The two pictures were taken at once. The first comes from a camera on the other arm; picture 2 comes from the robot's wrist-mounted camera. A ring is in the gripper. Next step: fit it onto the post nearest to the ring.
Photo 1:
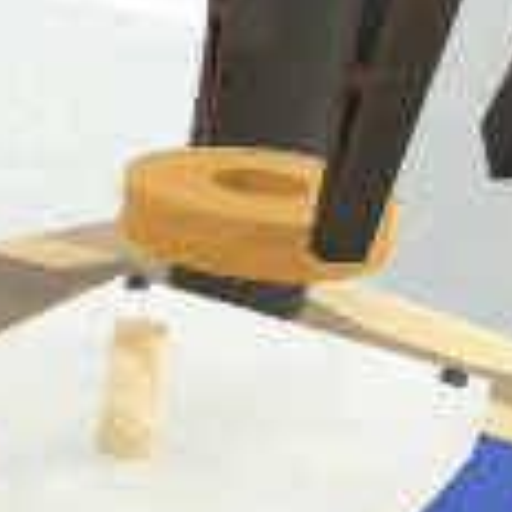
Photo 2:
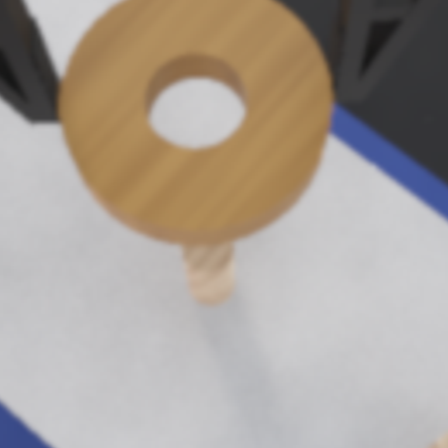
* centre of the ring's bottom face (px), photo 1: [253, 237]
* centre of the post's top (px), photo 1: [141, 327]
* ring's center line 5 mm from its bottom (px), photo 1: [257, 202]
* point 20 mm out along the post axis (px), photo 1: [162, 190]
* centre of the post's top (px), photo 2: [207, 247]
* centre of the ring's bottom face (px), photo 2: [198, 123]
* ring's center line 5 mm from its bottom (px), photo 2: [196, 108]
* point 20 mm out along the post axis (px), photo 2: [202, 198]
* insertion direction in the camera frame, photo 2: [0.00, 0.29, 0.96]
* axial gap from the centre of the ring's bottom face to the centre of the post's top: 13.9 mm
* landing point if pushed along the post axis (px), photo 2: [202, 162]
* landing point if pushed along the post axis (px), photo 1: [236, 330]
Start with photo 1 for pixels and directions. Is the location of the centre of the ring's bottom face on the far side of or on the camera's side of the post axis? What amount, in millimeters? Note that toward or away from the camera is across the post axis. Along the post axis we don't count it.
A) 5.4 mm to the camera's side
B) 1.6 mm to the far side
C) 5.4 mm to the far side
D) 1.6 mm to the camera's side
C
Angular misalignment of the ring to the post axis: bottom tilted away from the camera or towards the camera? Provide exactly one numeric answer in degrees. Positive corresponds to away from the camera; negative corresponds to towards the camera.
1
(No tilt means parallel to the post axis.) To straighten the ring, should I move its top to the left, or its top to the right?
Top to the right
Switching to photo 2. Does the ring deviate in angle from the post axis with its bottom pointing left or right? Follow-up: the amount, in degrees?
0°
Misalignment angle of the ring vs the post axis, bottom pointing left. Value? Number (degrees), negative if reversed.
0
